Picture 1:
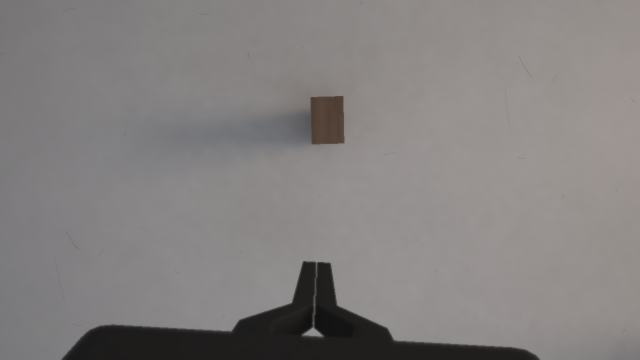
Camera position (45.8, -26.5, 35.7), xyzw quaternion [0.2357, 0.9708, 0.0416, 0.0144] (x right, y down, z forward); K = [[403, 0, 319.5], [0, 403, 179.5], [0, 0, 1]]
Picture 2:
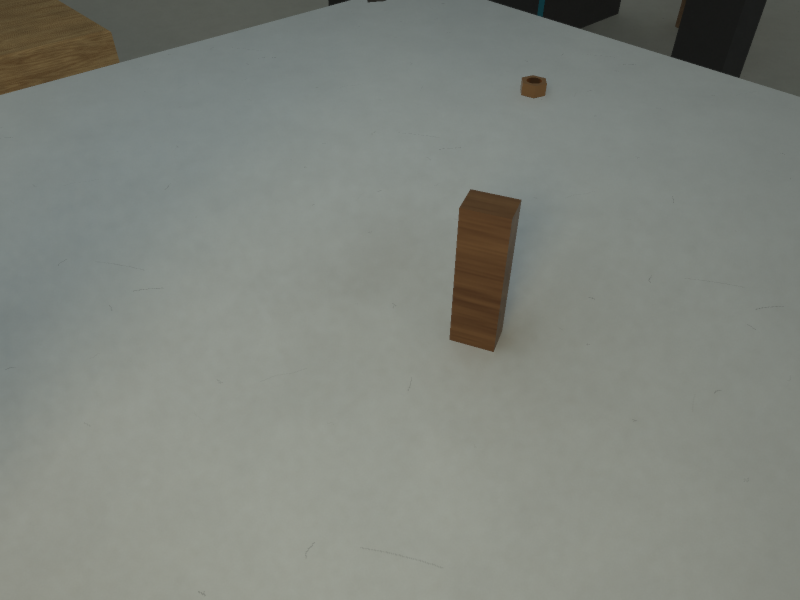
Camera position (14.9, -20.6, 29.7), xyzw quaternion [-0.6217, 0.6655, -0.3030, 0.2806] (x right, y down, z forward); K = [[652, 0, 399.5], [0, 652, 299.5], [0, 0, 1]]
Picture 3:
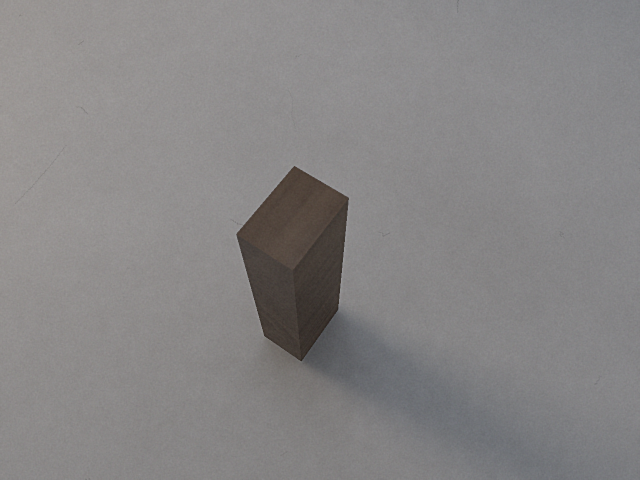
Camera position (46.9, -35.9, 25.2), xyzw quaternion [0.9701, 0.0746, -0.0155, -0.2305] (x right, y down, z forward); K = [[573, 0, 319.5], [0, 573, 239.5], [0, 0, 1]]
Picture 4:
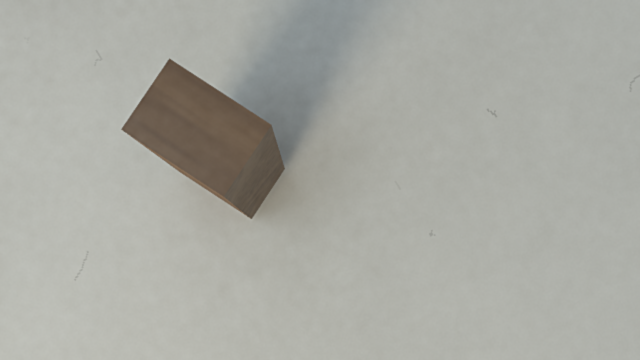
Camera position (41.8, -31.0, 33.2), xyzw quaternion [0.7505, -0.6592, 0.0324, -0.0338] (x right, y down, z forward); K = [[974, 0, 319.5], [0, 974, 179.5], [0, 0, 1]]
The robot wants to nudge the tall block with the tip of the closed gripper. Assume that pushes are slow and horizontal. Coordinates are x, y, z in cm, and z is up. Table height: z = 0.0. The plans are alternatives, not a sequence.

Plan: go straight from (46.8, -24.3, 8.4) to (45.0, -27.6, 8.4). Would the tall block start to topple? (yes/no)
yes

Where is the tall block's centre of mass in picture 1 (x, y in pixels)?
(326, 124)

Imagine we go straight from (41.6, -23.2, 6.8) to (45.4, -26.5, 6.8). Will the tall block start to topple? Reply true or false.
true
